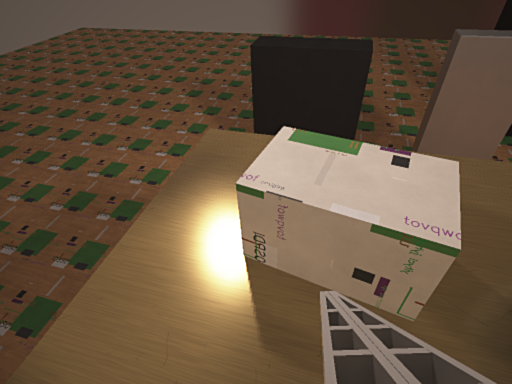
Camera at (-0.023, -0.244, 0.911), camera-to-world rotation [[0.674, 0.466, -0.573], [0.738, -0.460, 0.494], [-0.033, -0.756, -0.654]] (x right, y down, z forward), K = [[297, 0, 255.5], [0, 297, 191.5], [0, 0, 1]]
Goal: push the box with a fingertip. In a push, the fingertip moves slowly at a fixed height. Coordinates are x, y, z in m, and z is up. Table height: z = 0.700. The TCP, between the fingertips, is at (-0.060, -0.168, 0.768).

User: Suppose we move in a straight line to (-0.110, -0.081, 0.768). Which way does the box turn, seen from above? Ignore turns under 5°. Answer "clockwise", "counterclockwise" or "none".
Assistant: none

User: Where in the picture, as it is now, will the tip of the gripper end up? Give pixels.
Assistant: (344, 182)

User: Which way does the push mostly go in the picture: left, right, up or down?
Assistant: up

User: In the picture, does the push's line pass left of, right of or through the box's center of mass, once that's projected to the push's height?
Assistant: Through it

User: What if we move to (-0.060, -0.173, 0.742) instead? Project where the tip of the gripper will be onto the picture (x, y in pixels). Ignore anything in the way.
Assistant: (316, 330)

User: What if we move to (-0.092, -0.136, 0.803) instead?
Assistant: (323, 190)

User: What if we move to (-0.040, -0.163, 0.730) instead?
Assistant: (353, 353)

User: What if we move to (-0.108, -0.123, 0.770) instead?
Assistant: (310, 208)

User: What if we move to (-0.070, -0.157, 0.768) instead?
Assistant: (325, 276)

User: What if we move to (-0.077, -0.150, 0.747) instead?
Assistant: (318, 280)

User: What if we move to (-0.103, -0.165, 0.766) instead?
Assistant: (272, 252)
